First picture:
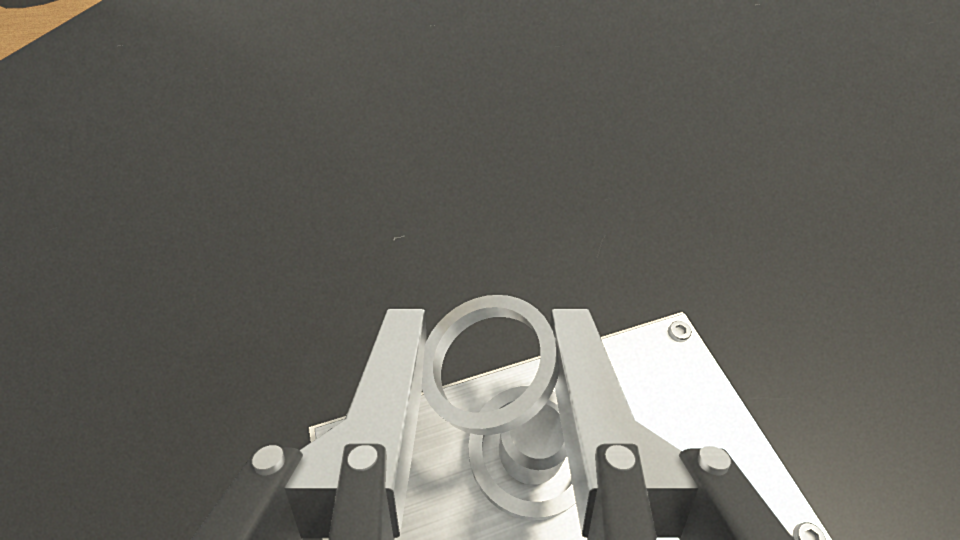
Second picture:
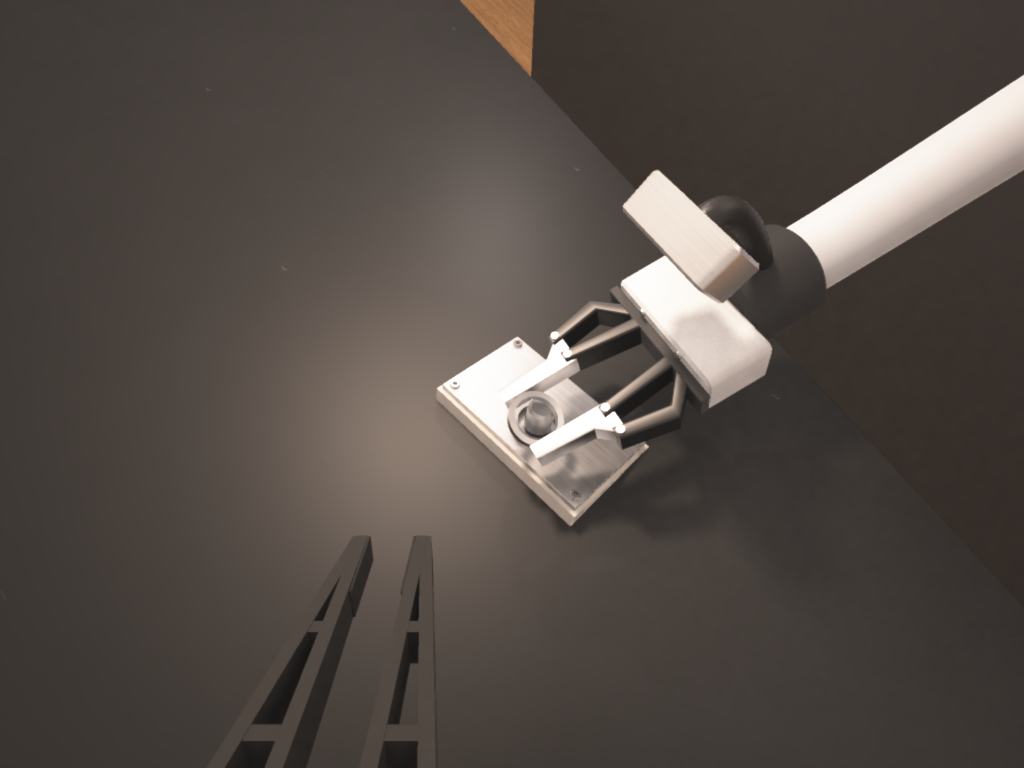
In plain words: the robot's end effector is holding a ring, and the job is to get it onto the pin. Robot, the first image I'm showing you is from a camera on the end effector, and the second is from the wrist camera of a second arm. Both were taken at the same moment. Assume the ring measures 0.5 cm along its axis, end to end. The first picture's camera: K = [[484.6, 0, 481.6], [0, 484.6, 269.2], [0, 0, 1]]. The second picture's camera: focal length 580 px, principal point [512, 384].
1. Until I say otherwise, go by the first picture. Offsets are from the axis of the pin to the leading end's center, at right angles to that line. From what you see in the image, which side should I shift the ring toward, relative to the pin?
The right

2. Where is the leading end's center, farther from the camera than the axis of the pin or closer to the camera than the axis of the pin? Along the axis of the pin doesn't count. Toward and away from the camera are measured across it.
Farther
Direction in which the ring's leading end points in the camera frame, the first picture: [0.32, 0.55, 0.77]
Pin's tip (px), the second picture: [542, 407]
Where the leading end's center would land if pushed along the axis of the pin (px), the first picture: [491, 376]
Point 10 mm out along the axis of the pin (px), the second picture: [545, 396]
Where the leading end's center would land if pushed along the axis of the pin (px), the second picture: [532, 427]
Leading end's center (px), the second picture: [534, 420]
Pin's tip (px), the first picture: [537, 429]
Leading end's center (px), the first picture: [491, 365]

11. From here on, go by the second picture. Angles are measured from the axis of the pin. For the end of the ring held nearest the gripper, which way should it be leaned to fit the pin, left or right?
left

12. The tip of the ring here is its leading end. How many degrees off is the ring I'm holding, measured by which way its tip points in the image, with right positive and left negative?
-12°
